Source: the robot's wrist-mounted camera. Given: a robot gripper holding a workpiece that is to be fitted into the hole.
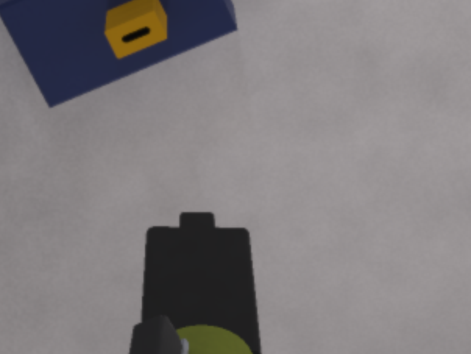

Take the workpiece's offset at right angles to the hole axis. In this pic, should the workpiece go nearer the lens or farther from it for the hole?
Nearer
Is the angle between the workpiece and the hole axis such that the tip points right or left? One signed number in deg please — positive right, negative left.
1
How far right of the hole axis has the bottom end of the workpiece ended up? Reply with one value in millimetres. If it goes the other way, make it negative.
10.5
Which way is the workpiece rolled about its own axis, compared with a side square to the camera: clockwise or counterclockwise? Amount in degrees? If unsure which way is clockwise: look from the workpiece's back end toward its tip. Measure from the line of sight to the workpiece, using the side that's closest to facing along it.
3 degrees clockwise
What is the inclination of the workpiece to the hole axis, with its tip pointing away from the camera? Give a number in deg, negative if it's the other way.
3
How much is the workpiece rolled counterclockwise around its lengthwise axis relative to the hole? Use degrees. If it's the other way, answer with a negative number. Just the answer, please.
-26
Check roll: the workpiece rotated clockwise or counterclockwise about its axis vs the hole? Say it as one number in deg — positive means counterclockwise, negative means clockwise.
-26
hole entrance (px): (136, 34)
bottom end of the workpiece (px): (197, 215)
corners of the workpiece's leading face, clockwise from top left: (180, 211), (214, 212), (214, 218), (179, 217)
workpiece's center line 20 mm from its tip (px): (198, 288)
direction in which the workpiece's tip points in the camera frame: [-0.08, -0.27, 0.96]
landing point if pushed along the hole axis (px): (188, 48)
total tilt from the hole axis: 3 degrees
